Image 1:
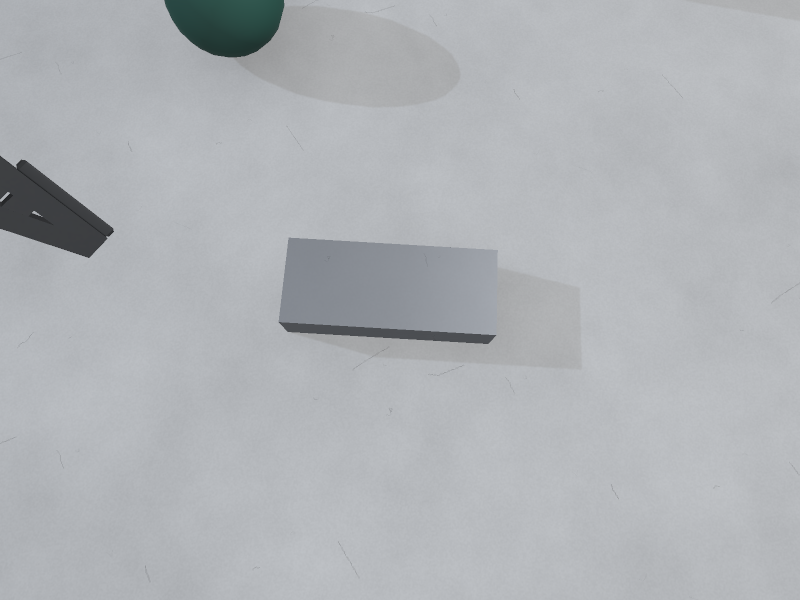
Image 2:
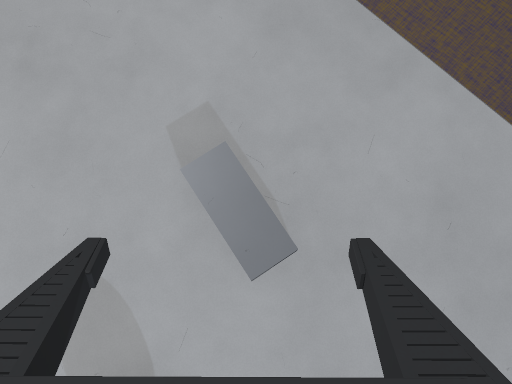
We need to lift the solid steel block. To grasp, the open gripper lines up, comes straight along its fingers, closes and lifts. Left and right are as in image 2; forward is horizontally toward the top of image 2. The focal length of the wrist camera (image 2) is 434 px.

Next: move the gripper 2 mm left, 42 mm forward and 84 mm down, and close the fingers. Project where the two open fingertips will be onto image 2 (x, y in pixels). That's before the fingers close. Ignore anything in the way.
(164, 181) and (309, 181)

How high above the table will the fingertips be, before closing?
18 mm

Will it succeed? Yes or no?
No

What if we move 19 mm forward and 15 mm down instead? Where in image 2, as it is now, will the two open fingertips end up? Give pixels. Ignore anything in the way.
(126, 197) and (338, 197)

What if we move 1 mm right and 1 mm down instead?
(111, 246) and (350, 246)

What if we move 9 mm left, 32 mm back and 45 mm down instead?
(119, 336) and (309, 337)

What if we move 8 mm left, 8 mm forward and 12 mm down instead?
(100, 226) and (319, 226)
